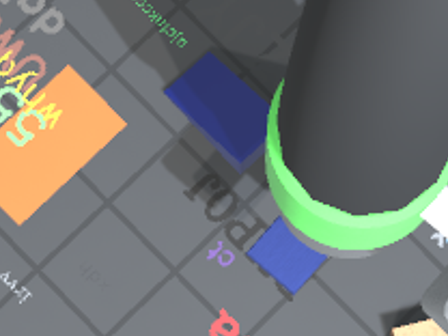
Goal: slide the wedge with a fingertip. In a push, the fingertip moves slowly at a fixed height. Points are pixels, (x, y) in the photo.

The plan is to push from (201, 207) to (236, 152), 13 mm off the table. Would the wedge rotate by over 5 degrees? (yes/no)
yes
